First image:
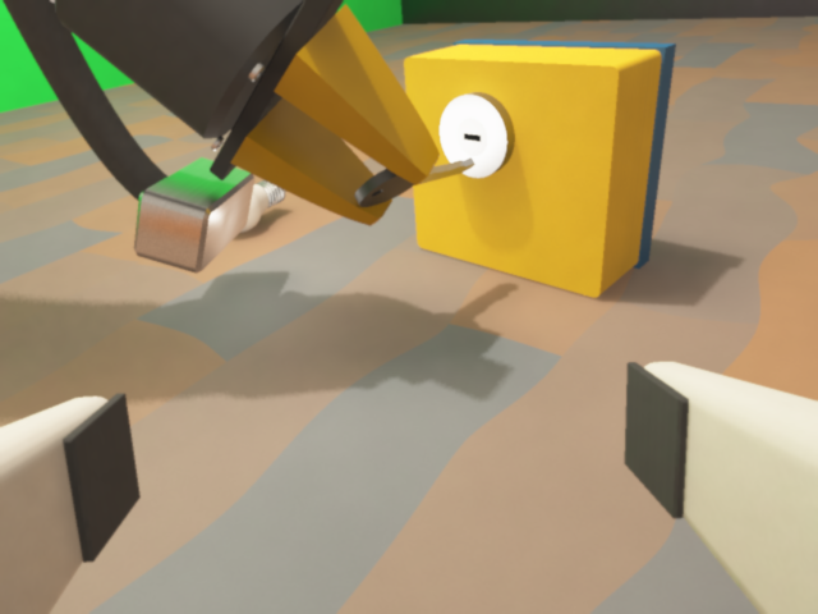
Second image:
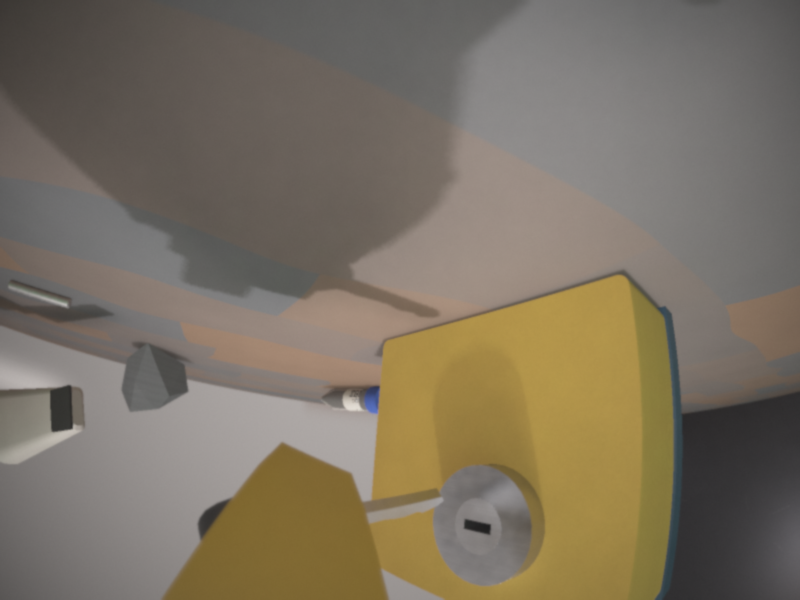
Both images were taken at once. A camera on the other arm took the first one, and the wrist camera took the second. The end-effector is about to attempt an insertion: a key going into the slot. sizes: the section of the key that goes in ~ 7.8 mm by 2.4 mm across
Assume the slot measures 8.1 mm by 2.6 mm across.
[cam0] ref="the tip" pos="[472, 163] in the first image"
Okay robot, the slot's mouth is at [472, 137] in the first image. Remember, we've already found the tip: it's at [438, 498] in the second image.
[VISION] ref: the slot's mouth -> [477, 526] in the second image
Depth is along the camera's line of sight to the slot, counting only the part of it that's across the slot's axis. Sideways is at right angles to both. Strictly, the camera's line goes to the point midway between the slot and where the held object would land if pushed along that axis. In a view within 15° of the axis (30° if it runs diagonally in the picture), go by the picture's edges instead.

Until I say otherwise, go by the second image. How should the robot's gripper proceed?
Swing the key's tail end 6° toward the top of the picture, pivoting on its tip. Roll it 39° clockwise, as seen from its tail end. Move the key 8 mm toward the bottom of the picture and 3 mm toward the viewer. Then guide it straight in.
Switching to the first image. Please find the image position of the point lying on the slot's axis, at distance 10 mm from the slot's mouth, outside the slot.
[455, 144]
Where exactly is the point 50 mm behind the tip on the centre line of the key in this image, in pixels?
[365, 190]
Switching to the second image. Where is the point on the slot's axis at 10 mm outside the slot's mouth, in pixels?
[445, 533]
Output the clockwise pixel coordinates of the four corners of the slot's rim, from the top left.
[464, 518], [491, 524], [490, 535], [463, 528]
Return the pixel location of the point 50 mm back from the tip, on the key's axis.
[206, 530]
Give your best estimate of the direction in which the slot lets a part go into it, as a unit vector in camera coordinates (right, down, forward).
[0.79, 0.27, 0.55]
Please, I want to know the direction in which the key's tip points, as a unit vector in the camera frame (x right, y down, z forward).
[0.75, 0.19, 0.63]
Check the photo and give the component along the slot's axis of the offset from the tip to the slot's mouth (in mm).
8 mm
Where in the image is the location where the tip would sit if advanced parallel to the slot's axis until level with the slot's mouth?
[461, 496]
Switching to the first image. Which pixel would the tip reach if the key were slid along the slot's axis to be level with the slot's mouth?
[484, 157]
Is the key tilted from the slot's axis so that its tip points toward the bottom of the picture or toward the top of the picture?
Down
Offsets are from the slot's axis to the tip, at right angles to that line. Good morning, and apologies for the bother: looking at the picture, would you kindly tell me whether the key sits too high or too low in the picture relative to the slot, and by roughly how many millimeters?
Too low, by 8 mm
